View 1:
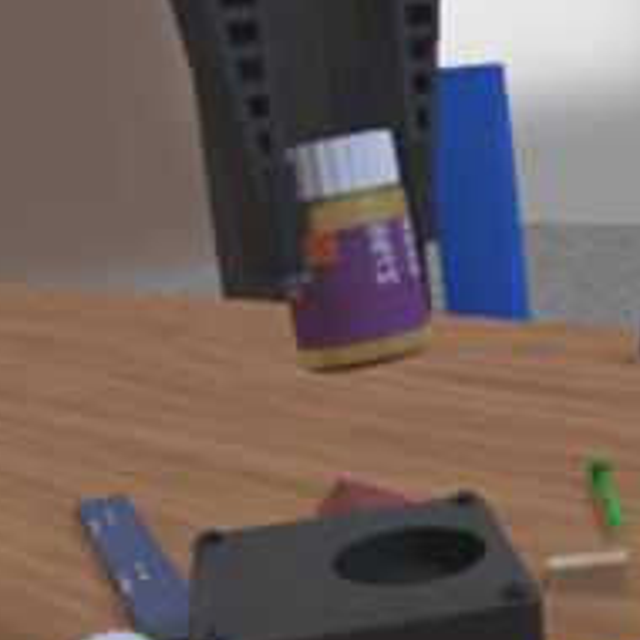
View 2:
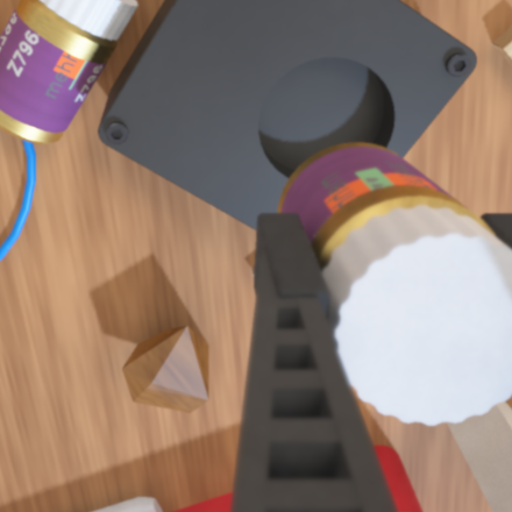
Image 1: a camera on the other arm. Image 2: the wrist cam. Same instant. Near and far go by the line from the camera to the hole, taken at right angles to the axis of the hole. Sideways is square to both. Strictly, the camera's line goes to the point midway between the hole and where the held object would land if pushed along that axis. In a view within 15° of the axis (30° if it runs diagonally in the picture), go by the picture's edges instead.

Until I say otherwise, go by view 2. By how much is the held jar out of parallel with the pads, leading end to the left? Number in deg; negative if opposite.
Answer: 0

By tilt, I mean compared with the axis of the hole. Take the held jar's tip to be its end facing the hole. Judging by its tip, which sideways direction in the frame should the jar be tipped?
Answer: Right

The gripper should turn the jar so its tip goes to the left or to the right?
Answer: So the tip goes to the right.

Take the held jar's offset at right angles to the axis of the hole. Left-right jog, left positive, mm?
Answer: -6.4 mm

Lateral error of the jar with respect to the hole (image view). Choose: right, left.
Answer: Left

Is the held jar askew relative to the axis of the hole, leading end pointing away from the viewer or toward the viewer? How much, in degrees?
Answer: Away, 6°

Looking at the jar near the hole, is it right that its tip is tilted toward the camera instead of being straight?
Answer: No
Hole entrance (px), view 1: (409, 554)
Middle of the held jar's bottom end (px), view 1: (368, 359)
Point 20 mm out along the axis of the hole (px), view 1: (399, 480)
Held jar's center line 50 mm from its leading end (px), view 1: (327, 151)
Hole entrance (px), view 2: (326, 124)
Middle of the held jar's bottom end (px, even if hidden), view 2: (349, 211)
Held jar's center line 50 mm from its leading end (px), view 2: (436, 326)
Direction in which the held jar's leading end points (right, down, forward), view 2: [0.00, -0.26, 0.97]
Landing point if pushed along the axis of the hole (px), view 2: (304, 130)
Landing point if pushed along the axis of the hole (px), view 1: (394, 564)
